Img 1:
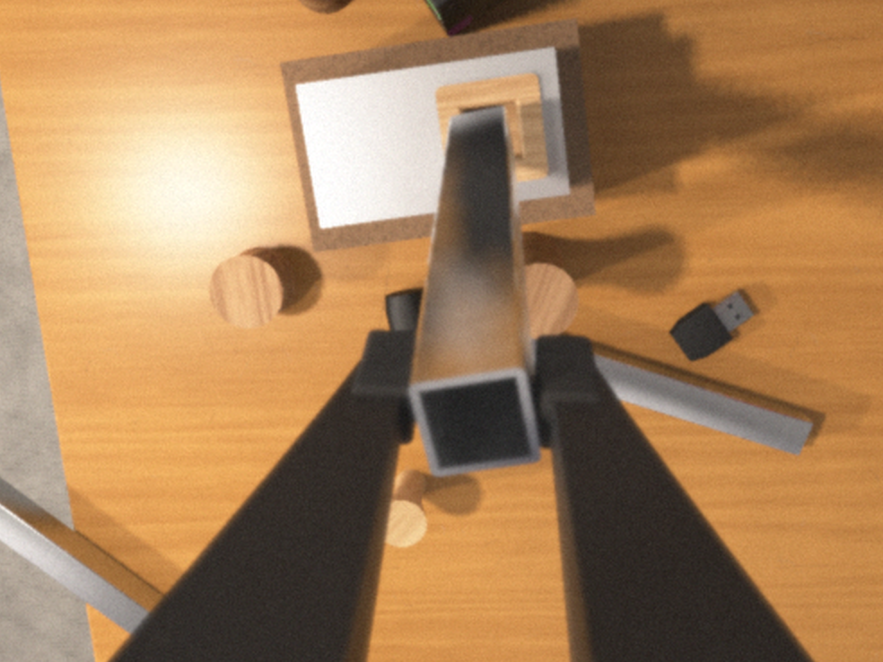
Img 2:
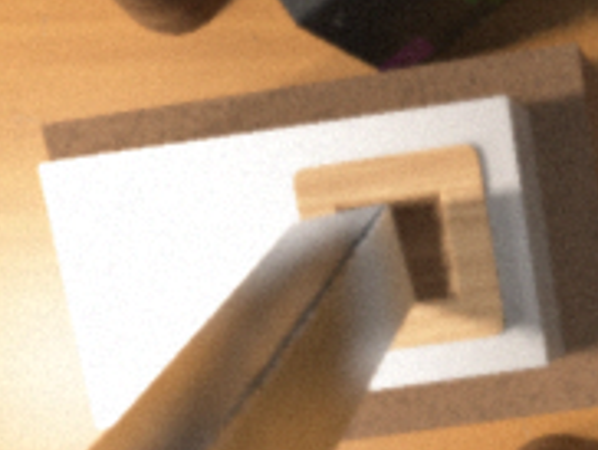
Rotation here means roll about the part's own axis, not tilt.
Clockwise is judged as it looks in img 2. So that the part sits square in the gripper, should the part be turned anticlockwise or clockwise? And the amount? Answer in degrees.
12.3 degrees clockwise
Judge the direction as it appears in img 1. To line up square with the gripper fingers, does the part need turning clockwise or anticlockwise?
Clockwise
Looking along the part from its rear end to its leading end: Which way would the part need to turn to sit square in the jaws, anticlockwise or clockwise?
Clockwise
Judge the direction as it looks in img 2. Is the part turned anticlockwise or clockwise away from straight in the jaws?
Anticlockwise
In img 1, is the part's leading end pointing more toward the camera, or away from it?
Away
